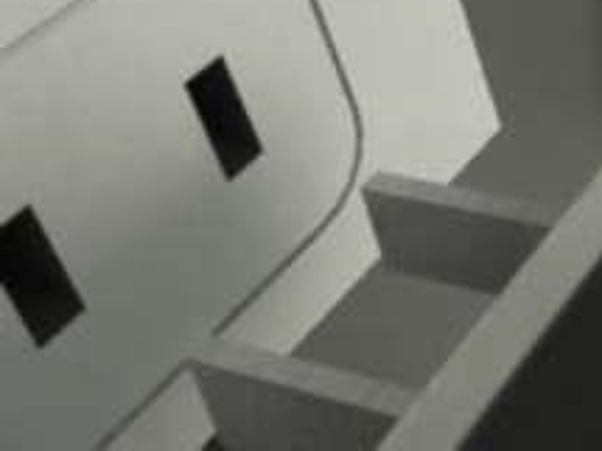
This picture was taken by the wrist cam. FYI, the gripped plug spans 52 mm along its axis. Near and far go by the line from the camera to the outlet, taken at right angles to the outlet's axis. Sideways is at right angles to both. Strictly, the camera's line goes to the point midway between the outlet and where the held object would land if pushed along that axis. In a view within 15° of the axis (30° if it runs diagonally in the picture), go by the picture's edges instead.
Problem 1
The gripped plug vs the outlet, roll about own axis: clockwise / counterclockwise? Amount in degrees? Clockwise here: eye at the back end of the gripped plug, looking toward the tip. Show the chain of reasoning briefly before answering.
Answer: Across its tip, its midline runs from (198, 401) to (384, 211)
Matched to the outlet, that would run from (200, 406) to (383, 206)
So it's rolled about 3° clockwise
=> 3° clockwise
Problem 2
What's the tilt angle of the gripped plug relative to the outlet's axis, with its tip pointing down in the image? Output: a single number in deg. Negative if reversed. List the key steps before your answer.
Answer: Tip at (299, 298)
10 mm back along its center line: (446, 334)
If it were straight, that would be at (440, 339)
The difference has a component of 6.0 px up in the image
At about 21.24 px/mm, that's 6.0 / 21.24 = 0.3 mm
Its back end leans asin(0.3 / 10) = 2° that way, so its tip points down in the image
=> 2
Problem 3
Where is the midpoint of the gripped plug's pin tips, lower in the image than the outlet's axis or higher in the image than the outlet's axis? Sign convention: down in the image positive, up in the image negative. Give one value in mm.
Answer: 2.9
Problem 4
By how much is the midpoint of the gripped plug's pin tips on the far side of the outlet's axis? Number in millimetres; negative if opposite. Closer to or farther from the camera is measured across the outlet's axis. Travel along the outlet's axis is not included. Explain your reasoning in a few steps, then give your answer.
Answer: Tip at (299, 298), outlet at (136, 192)
Gap along the axis ≈ 9.6 mm
Pushed straight in, it lands at (177, 262)
Its miss has a component of 68.2 px away from the camera
Scale that way ≈ 13.85 px/mm
Offset = 68.2 / 13.85 = 4.9 mm
=> 4.9
